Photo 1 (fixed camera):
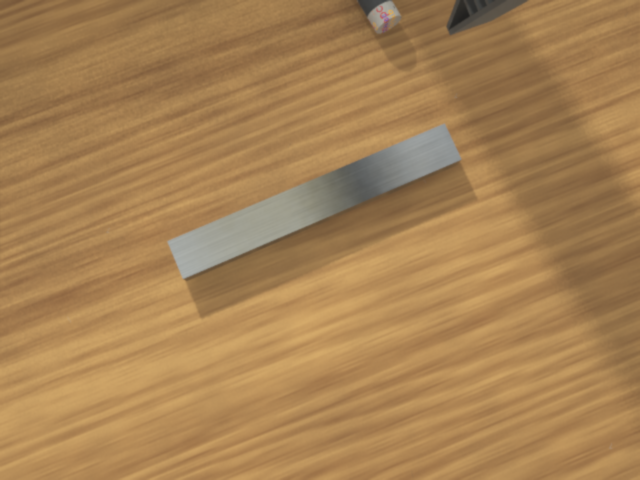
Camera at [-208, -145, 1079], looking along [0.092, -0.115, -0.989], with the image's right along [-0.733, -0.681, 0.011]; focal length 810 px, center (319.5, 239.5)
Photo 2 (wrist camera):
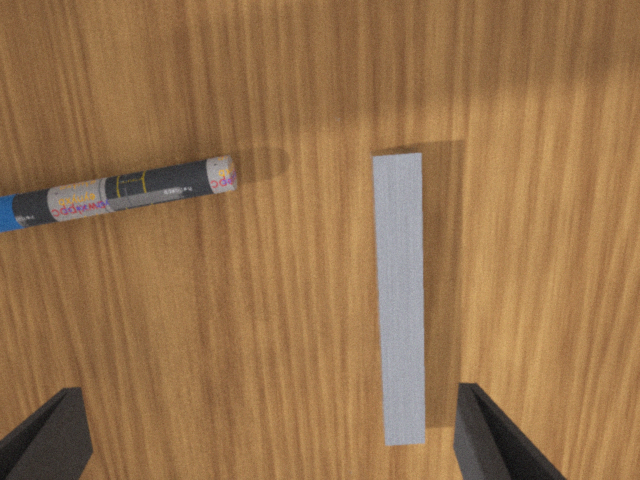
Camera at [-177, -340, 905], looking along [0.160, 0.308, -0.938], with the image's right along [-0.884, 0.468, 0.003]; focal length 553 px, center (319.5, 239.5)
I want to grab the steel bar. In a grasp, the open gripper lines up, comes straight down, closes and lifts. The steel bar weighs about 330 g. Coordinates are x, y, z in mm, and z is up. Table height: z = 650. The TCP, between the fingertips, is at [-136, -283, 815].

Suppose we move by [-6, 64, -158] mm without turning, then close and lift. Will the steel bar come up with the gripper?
Yes

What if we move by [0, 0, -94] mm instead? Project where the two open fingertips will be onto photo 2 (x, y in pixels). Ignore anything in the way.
[190, 246] and [393, 244]

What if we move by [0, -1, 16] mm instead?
[47, 477] and [475, 472]

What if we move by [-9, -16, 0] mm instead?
[75, 338] and [466, 334]
